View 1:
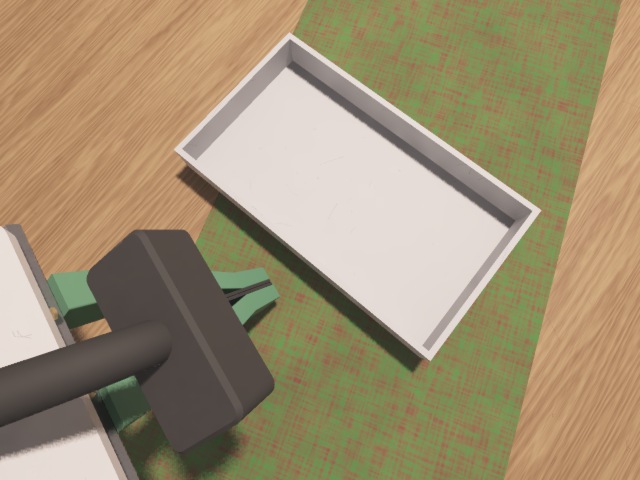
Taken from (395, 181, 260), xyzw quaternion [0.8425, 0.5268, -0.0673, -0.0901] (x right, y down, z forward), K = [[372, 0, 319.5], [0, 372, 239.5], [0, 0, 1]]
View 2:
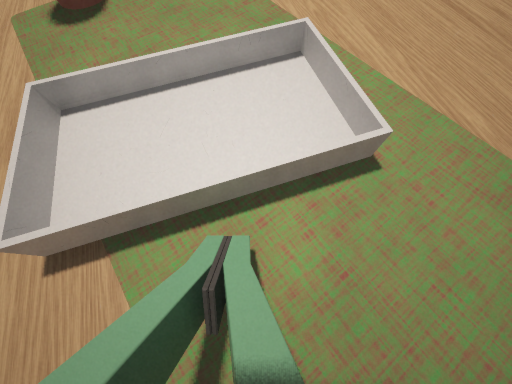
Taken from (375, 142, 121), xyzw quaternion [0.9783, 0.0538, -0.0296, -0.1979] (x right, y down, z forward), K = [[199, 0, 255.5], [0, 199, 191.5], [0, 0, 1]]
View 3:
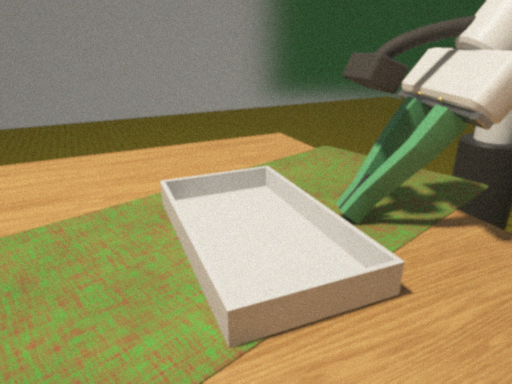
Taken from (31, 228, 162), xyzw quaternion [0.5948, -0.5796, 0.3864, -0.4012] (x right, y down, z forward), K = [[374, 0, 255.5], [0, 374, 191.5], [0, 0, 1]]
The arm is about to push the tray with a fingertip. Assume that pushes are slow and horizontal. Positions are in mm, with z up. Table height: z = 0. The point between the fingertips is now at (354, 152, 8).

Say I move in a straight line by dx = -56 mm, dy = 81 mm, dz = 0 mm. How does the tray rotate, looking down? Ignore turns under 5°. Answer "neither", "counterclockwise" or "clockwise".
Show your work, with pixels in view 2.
The push goes from (229, 251) to (172, 128).
In view 2, it goes mostly up.
The center of mass is at (198, 124).
The push's line passes left of the center of mass.
Pushing up, left of the center of mass, turns it clockwise.
Answer: clockwise

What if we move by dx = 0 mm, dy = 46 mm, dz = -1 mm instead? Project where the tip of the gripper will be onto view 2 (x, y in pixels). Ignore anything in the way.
(241, 177)
